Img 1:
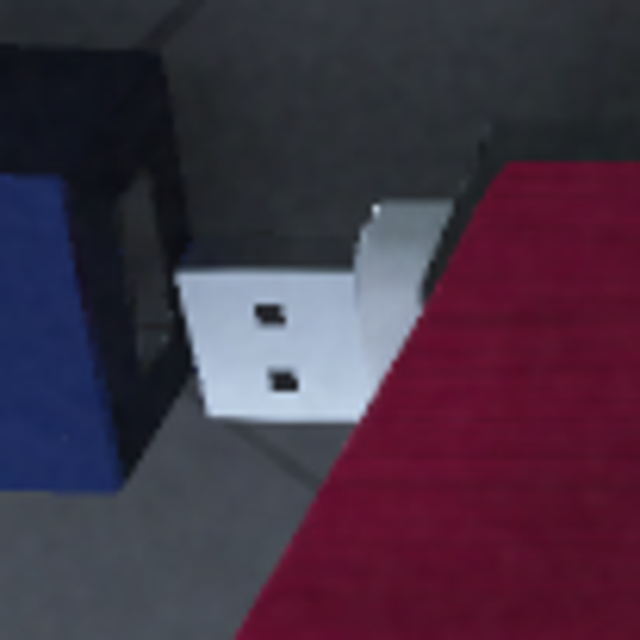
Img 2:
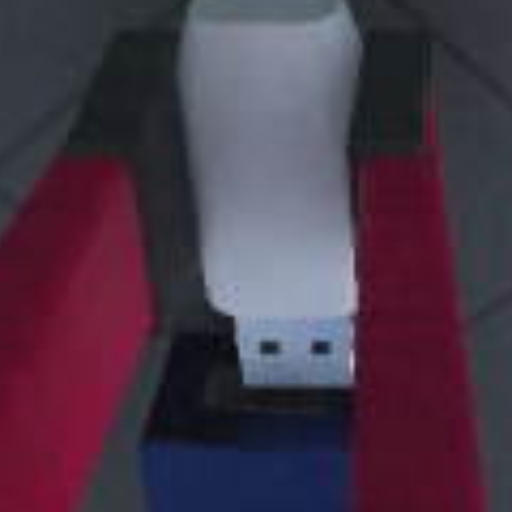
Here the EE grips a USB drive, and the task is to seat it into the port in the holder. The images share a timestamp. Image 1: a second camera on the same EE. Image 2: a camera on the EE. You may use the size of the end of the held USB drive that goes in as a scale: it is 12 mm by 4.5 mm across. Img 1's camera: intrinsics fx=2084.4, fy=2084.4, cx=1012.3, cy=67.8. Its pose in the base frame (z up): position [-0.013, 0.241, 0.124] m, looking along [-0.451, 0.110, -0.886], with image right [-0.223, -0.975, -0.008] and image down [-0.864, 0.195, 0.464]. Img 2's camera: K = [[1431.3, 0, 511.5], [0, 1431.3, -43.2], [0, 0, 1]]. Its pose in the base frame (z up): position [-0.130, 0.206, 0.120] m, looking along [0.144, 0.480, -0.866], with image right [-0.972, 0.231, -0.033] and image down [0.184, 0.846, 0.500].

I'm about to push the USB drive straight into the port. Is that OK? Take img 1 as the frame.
No. Swing the USB drive's tail end 2° toward the bottom of the picture, pivoting on its tip. Move the USB drive 3.4 mm toward the top of the picture and 2.0 mm to the near side. Then slide it straight in.
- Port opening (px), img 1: [144, 271]
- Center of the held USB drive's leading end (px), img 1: [200, 326]
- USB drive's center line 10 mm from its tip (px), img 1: [352, 327]
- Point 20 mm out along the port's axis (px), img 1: [452, 285]
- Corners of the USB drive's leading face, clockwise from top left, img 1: [195, 232], [228, 378], [205, 420], [171, 271]
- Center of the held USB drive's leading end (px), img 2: [302, 372]
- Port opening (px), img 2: [267, 389]
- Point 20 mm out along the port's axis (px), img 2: [259, 248]
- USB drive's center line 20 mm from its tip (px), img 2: [287, 226]
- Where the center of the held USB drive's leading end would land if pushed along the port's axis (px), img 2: [303, 394]
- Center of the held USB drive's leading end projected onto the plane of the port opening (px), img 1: [150, 324]
